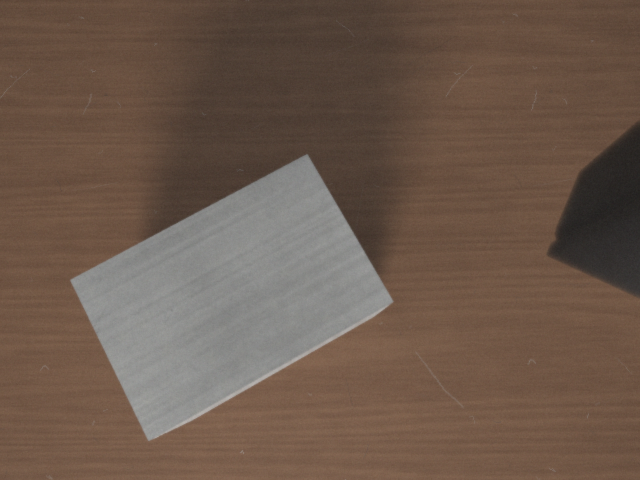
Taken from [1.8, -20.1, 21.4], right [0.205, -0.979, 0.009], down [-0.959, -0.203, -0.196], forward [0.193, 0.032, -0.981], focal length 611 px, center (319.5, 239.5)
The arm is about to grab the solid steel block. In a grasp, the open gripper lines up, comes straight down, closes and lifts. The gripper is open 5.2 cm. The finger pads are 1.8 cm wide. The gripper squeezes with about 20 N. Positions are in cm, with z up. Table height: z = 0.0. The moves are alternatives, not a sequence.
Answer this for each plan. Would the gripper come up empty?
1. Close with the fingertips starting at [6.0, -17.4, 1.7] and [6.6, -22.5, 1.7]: Yes
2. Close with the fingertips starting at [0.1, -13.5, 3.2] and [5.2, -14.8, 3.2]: Yes
